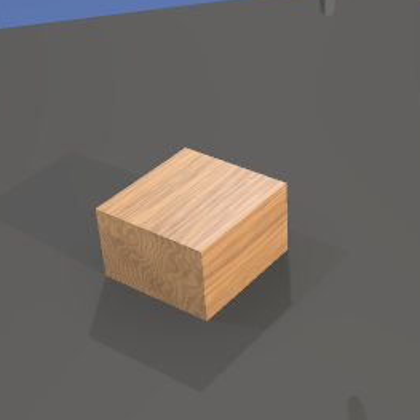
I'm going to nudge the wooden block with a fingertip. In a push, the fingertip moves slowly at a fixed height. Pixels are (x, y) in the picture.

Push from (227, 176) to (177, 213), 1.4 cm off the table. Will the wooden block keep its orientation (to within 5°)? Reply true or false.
false

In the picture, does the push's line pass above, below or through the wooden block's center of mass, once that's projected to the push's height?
Above it
